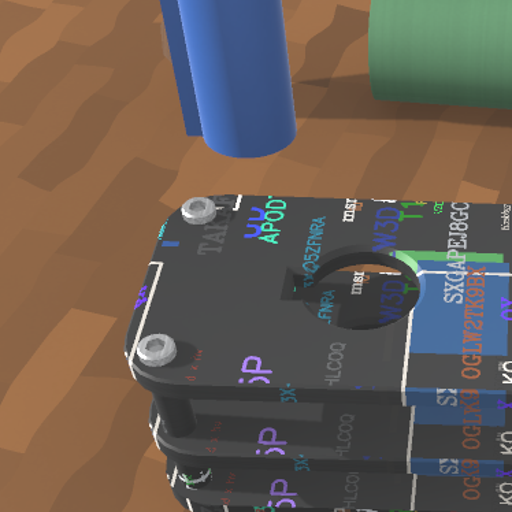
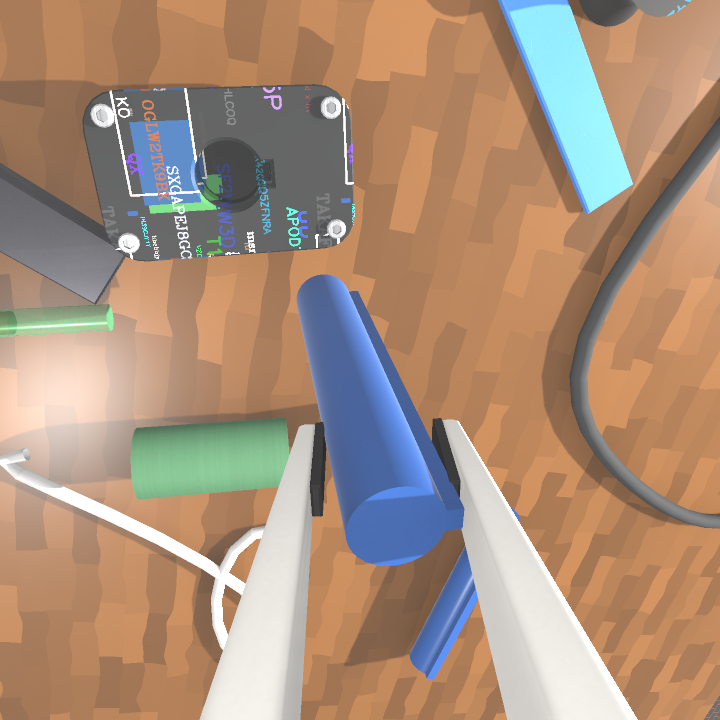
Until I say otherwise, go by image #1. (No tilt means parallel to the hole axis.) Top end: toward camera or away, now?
away
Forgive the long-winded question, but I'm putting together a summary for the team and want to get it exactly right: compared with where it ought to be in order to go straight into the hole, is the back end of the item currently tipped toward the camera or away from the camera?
Away
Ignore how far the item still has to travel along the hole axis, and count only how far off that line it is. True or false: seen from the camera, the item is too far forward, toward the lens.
False
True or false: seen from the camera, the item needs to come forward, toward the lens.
True
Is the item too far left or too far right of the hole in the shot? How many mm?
Left, 14.1 mm
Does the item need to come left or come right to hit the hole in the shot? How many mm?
Right, 14.1 mm
